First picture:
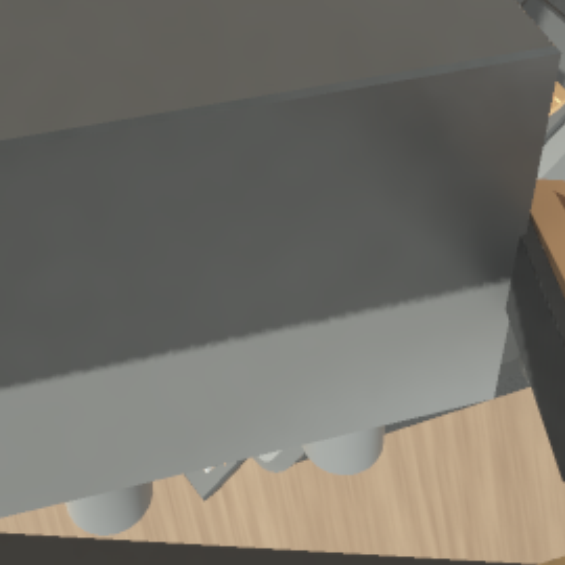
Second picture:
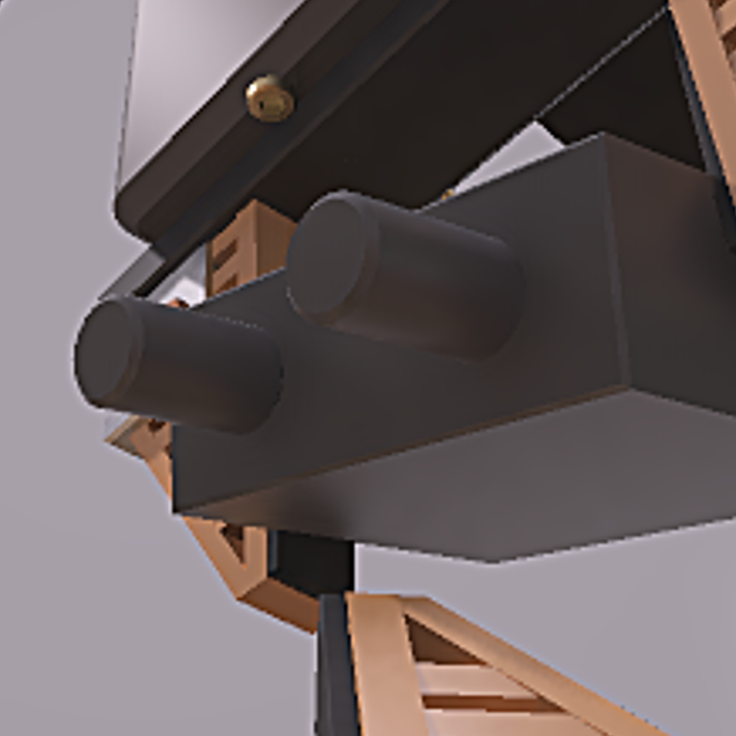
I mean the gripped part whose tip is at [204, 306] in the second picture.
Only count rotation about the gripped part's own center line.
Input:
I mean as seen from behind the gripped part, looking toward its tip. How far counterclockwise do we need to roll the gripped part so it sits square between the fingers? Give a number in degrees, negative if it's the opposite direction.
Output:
-18
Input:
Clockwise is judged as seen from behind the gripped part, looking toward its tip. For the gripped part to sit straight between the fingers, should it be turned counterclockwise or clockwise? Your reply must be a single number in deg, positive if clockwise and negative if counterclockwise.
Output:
18
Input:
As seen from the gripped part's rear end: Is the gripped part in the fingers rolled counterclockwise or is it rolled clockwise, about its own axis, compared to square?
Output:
Counterclockwise
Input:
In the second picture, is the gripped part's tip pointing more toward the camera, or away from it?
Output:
Toward
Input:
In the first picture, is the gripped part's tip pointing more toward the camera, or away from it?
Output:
Away
